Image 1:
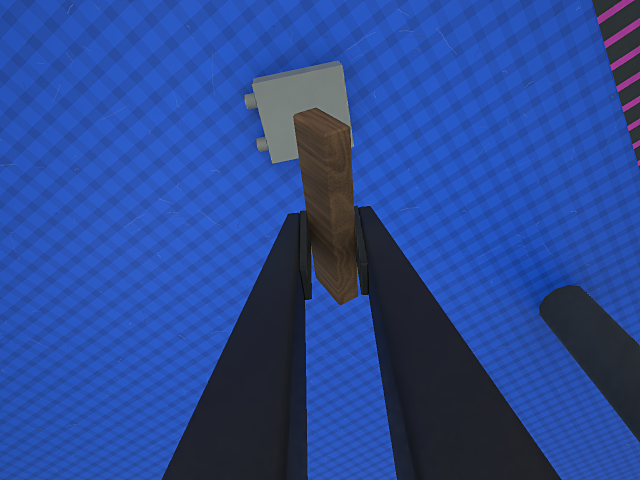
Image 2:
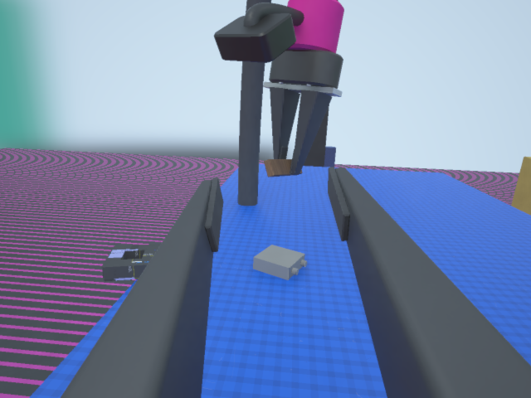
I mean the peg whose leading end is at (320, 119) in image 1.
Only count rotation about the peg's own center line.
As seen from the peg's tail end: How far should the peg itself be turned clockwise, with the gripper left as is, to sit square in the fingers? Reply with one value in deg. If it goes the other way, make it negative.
-29

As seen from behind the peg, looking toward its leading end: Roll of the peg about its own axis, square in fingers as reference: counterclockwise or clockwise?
clockwise
